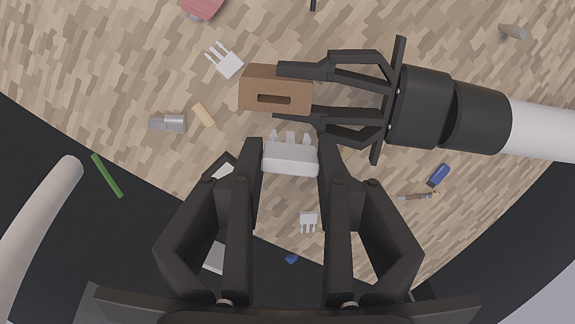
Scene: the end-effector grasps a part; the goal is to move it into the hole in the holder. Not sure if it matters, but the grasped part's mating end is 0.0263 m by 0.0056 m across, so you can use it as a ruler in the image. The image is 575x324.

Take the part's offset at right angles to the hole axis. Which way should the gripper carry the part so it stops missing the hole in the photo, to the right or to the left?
It should carry it to the left.
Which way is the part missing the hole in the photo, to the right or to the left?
It's missing it to the right.
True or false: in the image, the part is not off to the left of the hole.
True
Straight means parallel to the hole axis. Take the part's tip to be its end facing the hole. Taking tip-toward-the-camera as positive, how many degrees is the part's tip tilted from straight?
-3 degrees
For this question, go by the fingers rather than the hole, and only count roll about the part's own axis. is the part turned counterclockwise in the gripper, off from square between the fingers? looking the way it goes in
no
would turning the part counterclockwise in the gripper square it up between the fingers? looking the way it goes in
yes
